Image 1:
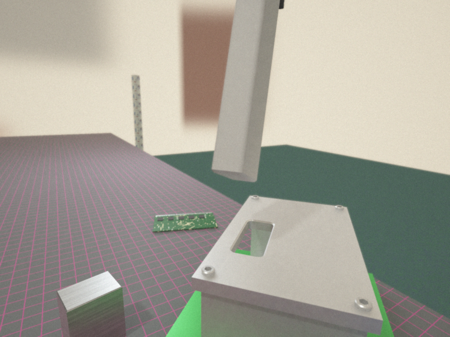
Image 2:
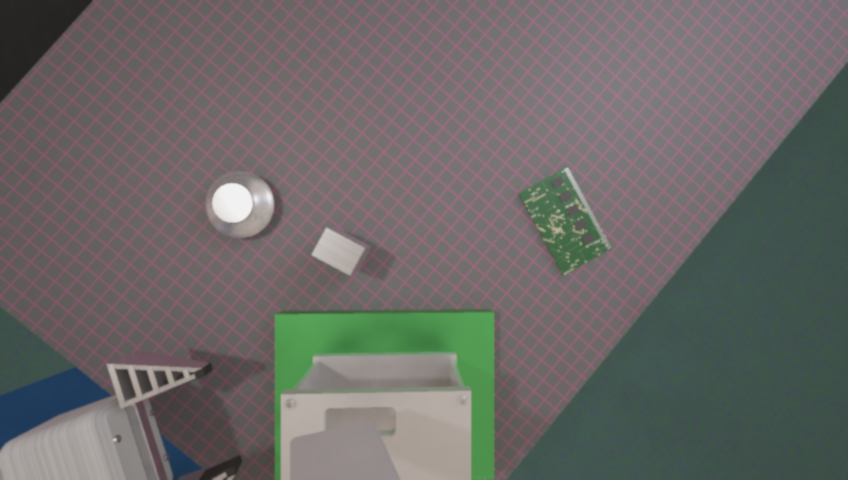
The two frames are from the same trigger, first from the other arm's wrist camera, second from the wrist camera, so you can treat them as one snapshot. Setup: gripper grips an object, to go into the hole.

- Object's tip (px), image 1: (236, 177)
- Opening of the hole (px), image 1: (254, 235)
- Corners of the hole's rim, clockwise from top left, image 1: (248, 219), (274, 223), (262, 257), (230, 250)
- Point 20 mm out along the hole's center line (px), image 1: (256, 202)
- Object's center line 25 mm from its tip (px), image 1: (242, 131)
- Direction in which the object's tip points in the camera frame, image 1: [-0.14, 0.99, -0.10]
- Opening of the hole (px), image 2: (359, 422)
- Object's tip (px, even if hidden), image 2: (334, 442)
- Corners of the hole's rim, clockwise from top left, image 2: (325, 409), (394, 408), (394, 435), (325, 437)
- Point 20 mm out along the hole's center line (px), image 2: (354, 443)
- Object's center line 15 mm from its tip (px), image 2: (338, 462)
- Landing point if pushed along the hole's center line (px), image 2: (347, 406)
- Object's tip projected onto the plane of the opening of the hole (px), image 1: (234, 238)
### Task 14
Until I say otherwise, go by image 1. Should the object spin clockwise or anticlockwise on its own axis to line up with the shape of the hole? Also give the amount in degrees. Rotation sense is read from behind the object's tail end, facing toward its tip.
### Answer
0 deg
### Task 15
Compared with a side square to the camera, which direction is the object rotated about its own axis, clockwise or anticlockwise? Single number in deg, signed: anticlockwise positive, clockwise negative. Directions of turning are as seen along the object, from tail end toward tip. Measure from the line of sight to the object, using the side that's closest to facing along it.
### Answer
-15
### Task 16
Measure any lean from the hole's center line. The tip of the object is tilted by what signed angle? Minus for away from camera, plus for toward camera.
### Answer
+20°
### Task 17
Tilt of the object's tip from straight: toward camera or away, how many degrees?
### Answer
Toward, 20°
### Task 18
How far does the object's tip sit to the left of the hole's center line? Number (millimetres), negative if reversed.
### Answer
11
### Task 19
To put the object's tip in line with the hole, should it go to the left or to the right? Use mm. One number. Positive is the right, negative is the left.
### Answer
11
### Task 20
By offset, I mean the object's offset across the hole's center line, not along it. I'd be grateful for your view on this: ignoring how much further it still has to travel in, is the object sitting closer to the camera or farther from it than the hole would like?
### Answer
closer
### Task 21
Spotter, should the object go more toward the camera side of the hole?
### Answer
No
